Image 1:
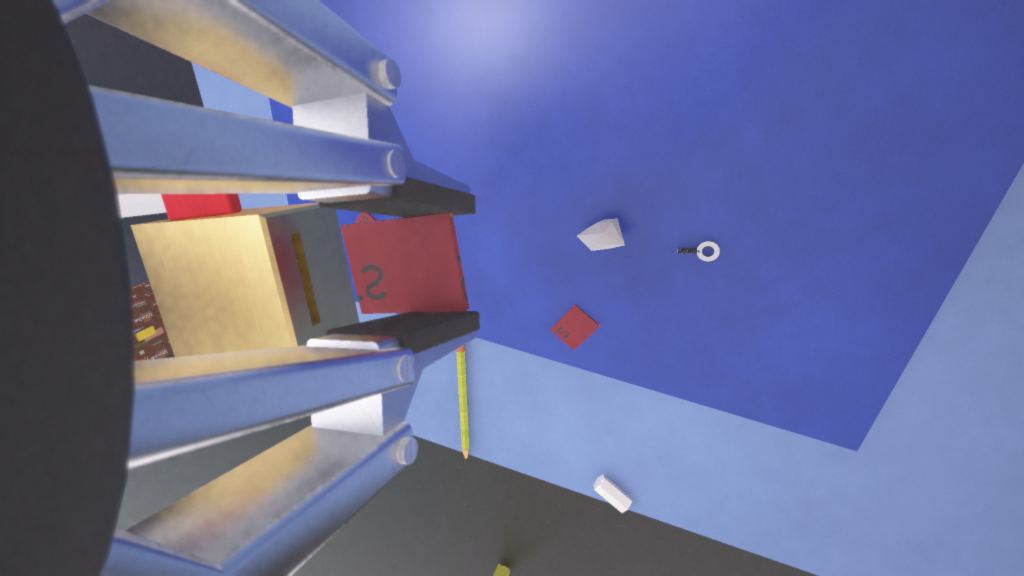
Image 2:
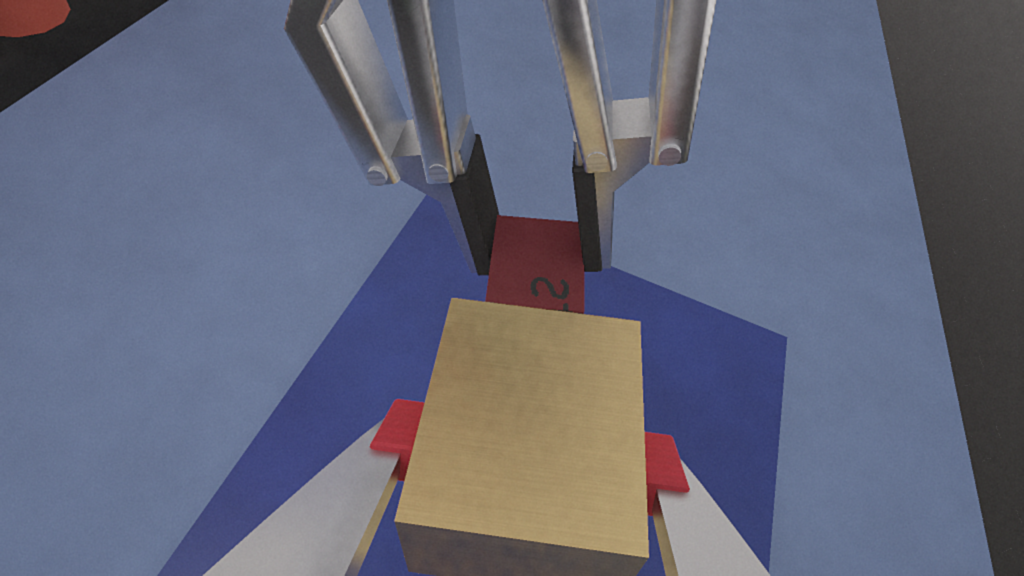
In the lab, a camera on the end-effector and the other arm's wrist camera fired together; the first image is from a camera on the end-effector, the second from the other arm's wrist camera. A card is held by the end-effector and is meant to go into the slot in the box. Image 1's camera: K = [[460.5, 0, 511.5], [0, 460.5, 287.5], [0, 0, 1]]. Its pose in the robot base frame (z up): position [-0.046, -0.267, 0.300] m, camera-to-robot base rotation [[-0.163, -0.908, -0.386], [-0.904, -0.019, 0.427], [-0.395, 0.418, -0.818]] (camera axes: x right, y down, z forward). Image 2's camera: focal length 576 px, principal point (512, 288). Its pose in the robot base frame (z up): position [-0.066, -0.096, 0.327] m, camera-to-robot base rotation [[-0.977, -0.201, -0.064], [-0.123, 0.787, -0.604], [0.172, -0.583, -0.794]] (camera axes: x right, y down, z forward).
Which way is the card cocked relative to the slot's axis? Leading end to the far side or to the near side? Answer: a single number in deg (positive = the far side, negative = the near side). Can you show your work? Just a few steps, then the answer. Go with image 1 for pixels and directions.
Leading end at (353, 270)
30 mm back along its center line: (452, 263)
If it were straight, that would be at (454, 267)
The difference has a component of 1.6 px to the near side
At about 1.96 px/mm, that's 1.6 / 1.96 = 0.8 mm
Its tail end leans asin(0.8 / 30) = 2° that way, so its leading end points to the far side
Answer: 2

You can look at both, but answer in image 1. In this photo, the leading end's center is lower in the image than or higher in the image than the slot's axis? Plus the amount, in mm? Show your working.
Leading end at (353, 270), slot at (306, 280)
Gap along the axis ≈ 10.8 mm
Pushed straight in, it lands at (321, 270)
Its miss has a component of 8.9 px toward the top of the picture
Scale that way ≈ 3.73 px/mm
Offset = 8.9 / 3.73 = 2.4 mm
Answer: 2.4 mm higher

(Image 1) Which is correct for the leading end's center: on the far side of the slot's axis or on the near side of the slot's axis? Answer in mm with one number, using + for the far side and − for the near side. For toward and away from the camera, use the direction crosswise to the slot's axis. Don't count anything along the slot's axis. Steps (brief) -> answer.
Image 1: leading end at (353, 270), slot at (306, 280)
Image 2: leading end at (534, 310), slot at (535, 330)
Let g be the gap along the axis, d the offset away from image 1's camera, and s the offset downward in image 1
s ≈ -2.4 mm
In image 1 it looks 11.5 mm out along the axis: 0.71 g + 0.7 d + 0.01 s = 11.5
In image 2 it looks 4.9 mm out along the axis: 0.79 g - 0.6 d + 0.15 s = 4.9
Solving: g = 10.8 mm, d = 5.5 mm
Answer: 5.5

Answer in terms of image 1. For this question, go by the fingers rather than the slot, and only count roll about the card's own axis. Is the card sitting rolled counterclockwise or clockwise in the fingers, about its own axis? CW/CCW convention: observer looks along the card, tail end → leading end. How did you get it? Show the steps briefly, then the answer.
Across its leading end, its midline runs from (342, 225) to (363, 312)
Square in the fingers, that would run from (349, 224) to (357, 315)
So it's rolled about 13° counterclockwise
Answer: counterclockwise

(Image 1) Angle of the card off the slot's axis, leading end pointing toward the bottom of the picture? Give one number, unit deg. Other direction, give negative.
2
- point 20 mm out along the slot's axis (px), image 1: (369, 279)
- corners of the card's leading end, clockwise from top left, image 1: (339, 225), (345, 224), (366, 311), (361, 314)
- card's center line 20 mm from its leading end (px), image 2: (538, 251)
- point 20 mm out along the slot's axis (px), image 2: (543, 266)
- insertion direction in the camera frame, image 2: [-0.12, 0.73, -0.67]
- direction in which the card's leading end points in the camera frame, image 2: [-0.08, 0.75, -0.66]
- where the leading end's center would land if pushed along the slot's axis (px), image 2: (529, 345)
